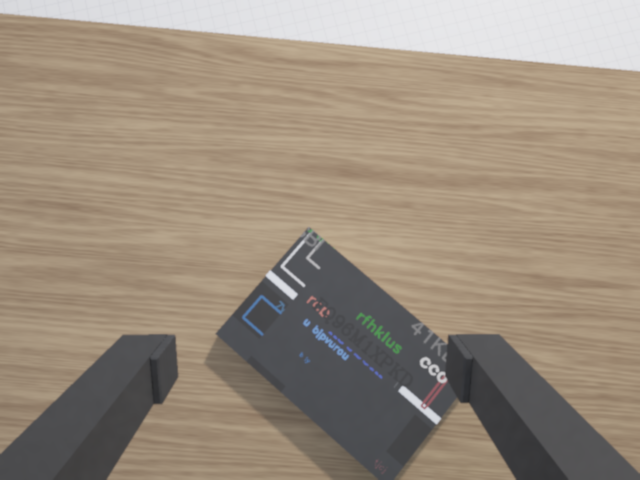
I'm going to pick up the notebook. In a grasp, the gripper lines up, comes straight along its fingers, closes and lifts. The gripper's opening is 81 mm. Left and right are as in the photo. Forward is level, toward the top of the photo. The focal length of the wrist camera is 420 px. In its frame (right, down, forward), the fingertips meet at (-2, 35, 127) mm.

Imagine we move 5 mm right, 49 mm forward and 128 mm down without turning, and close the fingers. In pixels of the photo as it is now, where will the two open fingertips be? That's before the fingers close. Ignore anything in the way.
(255, 245) and (386, 245)

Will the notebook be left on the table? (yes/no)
yes

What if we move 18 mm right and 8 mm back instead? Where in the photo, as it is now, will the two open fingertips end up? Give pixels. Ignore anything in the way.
(237, 383) and (506, 383)

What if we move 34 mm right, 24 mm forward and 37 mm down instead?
(296, 281) and (498, 281)
